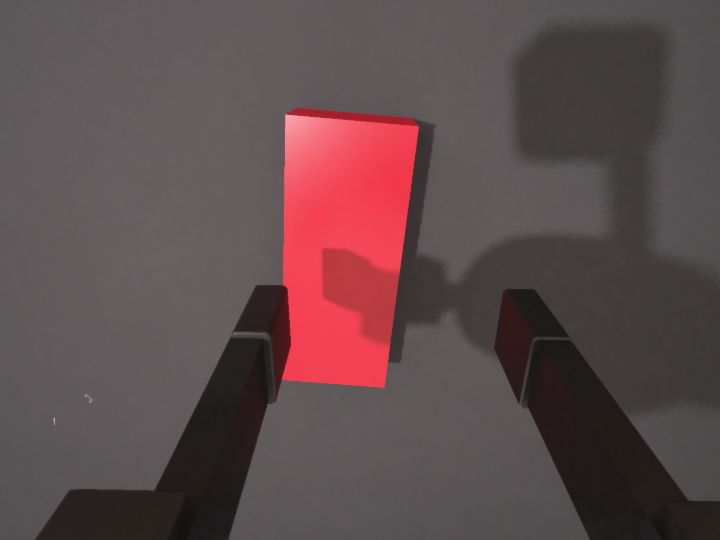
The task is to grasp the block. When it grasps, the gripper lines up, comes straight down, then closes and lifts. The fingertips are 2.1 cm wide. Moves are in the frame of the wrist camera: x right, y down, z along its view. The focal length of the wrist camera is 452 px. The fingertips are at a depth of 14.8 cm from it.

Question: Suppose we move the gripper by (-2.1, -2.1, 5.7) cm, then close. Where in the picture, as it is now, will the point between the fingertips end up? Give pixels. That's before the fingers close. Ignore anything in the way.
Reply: (337, 258)

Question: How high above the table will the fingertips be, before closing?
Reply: 1.8 cm

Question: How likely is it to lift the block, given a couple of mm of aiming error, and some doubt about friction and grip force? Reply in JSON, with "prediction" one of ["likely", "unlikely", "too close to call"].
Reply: {"prediction": "likely"}

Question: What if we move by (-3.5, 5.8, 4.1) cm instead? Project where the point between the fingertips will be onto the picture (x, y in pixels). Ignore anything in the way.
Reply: (303, 447)

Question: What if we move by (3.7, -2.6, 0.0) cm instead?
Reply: (506, 238)

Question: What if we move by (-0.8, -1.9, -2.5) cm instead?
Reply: (372, 259)

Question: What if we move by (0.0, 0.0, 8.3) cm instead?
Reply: (381, 301)

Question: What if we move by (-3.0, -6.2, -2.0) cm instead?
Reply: (292, 105)

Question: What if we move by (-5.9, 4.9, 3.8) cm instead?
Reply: (243, 427)

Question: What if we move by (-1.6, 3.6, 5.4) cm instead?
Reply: (349, 386)
